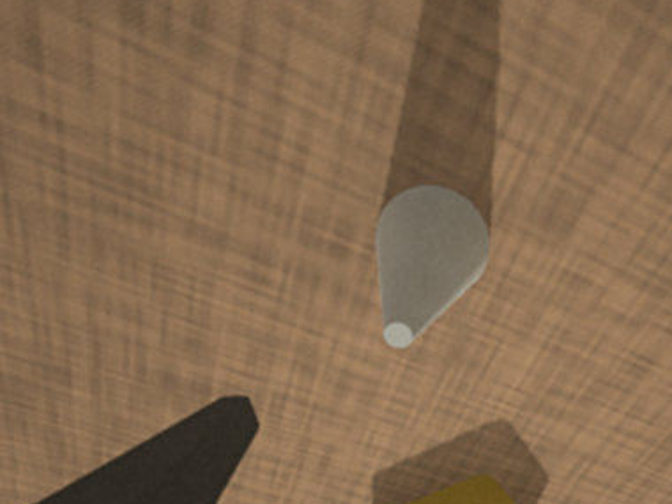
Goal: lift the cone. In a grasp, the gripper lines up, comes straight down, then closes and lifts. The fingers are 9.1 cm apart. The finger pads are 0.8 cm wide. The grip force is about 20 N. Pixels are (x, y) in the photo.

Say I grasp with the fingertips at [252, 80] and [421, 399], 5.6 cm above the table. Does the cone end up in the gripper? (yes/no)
no
